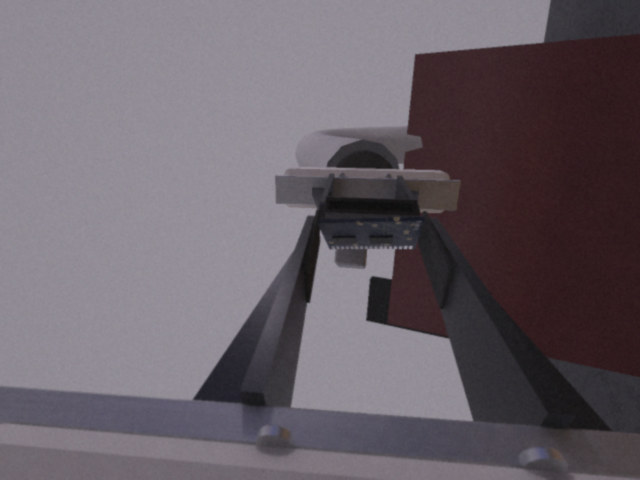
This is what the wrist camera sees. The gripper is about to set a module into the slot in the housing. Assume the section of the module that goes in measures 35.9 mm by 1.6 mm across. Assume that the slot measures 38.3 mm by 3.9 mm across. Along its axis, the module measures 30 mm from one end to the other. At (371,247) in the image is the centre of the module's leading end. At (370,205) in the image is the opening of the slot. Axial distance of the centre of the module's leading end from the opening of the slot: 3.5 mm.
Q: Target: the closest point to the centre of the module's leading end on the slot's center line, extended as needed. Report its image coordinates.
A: (371,202)
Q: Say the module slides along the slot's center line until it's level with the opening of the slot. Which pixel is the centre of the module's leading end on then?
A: (370,250)
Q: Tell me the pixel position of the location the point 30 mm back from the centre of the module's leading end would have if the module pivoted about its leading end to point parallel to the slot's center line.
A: (378,219)
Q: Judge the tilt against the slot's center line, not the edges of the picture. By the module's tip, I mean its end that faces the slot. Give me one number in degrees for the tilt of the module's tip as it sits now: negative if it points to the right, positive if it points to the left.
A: -6°
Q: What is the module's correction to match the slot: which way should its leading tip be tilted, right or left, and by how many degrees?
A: Left, 6 degrees
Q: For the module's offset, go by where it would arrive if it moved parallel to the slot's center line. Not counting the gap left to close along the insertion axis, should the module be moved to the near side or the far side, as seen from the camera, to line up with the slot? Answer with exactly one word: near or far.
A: far
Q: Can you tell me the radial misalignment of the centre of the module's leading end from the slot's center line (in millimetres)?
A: 22 mm
